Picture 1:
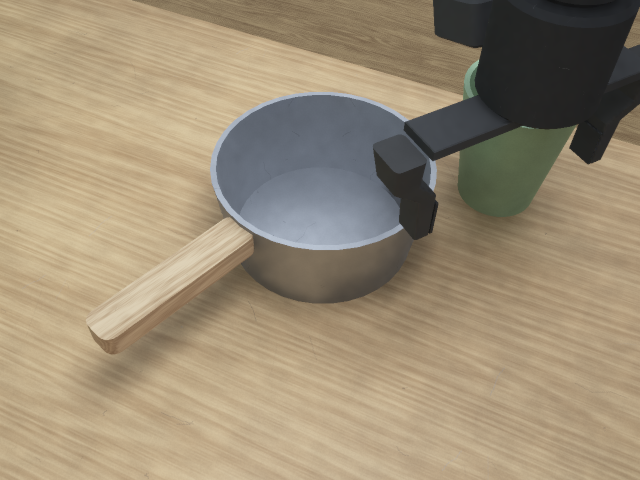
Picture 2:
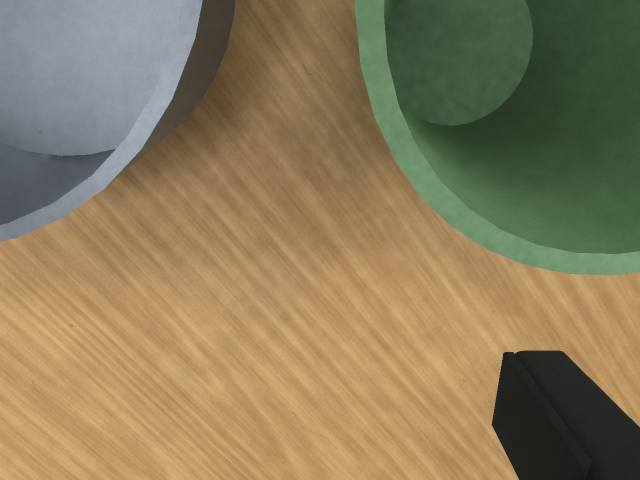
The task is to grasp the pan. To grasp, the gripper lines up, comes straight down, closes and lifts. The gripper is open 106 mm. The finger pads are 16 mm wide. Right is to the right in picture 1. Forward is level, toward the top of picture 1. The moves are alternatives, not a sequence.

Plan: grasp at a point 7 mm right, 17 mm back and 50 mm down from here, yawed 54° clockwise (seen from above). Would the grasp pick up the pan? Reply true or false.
false

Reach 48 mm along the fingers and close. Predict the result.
The fingers miss it, and close on air.
